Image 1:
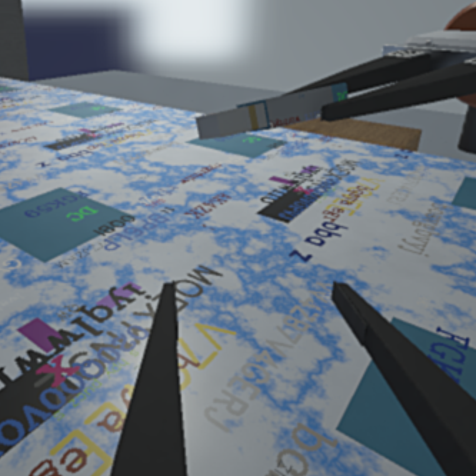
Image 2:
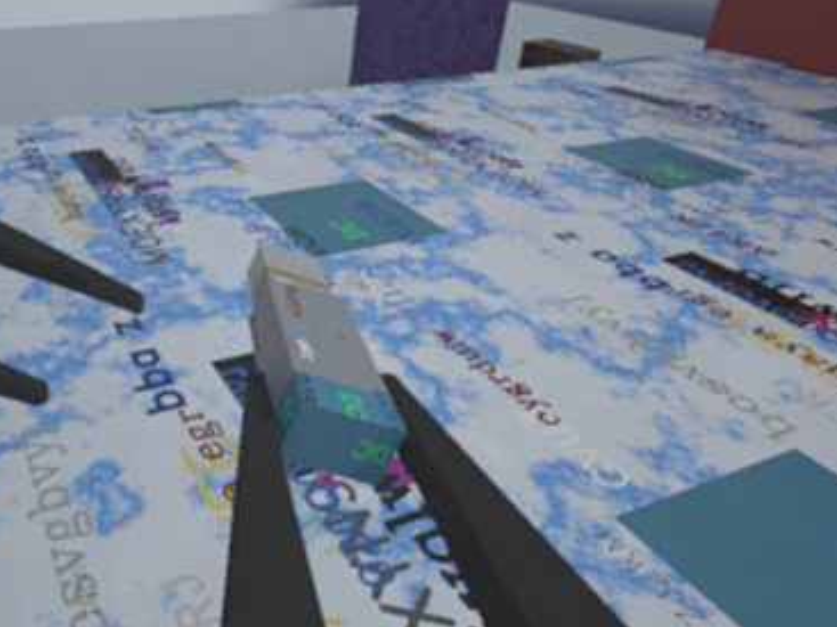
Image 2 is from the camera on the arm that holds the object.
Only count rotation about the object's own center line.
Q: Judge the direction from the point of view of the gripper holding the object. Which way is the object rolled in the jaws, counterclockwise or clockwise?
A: Clockwise
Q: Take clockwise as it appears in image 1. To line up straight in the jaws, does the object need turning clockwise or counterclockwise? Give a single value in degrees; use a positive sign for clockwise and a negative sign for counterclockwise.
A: +18
